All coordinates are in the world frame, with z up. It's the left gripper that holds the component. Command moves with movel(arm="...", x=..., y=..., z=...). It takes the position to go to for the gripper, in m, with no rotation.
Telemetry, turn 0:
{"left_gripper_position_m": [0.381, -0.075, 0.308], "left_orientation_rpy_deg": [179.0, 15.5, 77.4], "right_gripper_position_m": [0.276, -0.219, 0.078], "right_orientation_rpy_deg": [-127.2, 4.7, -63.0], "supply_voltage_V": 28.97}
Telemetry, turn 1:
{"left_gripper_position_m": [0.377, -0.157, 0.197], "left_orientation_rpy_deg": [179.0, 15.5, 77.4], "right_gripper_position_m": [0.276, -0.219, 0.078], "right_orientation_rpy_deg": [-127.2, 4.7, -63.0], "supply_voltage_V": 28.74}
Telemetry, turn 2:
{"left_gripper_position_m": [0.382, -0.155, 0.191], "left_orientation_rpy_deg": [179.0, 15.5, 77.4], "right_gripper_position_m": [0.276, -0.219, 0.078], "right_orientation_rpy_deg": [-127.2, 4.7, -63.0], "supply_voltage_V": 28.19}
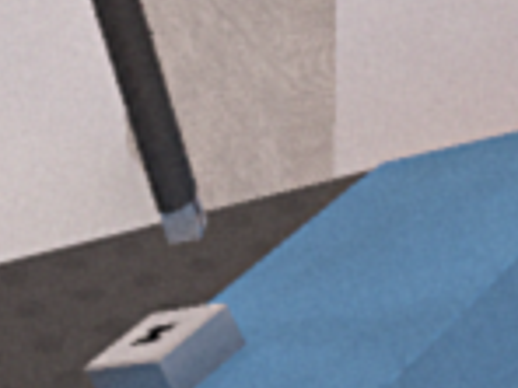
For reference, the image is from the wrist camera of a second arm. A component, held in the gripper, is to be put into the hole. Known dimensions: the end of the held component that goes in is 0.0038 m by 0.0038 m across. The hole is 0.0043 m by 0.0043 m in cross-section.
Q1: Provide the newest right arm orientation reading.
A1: [-127.2, 4.7, -63.0]
